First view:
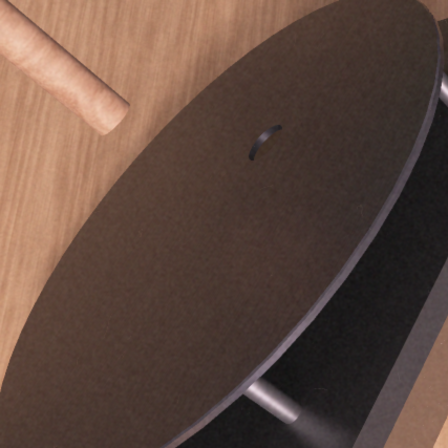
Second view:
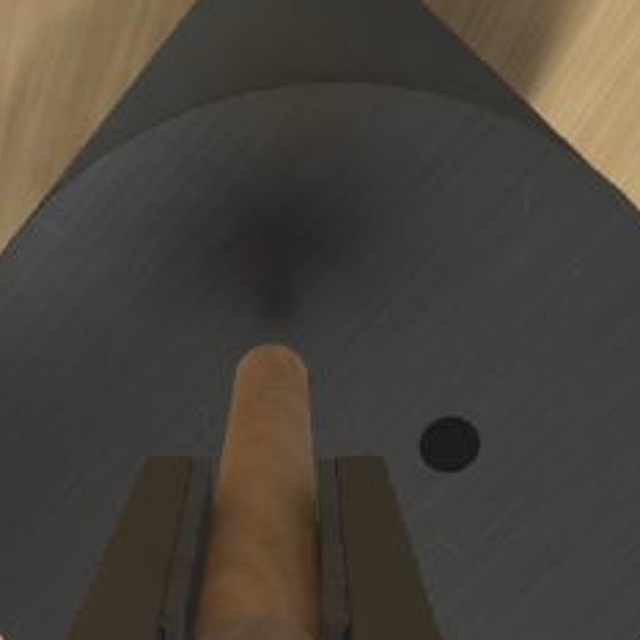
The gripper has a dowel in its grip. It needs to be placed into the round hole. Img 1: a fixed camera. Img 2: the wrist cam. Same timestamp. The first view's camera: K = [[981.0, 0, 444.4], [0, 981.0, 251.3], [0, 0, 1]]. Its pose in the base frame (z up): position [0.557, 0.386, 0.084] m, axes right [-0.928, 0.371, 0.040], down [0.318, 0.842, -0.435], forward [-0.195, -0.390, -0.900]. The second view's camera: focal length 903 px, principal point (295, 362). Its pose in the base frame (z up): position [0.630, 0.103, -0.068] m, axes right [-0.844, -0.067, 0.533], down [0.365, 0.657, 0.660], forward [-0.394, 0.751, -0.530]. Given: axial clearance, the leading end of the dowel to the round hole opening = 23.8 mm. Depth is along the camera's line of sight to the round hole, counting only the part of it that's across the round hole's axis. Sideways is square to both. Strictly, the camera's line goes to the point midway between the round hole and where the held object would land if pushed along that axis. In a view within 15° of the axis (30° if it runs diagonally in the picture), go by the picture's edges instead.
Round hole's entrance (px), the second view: (449, 445)
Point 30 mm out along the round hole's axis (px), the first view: (177, 63)
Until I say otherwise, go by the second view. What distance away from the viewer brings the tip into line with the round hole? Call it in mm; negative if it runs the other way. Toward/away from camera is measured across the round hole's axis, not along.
29.0
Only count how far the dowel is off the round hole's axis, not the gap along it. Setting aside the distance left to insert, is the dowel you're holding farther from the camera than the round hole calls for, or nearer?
Nearer
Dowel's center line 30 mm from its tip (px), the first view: (23, 43)
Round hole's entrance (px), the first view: (265, 142)
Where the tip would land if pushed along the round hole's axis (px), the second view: (274, 336)
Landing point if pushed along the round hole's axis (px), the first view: (180, 173)
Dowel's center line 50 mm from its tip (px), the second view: (264, 530)
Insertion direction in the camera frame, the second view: [0.00, -0.31, 0.95]
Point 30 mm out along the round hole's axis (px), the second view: (479, 518)
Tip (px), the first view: (114, 119)
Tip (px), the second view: (271, 378)
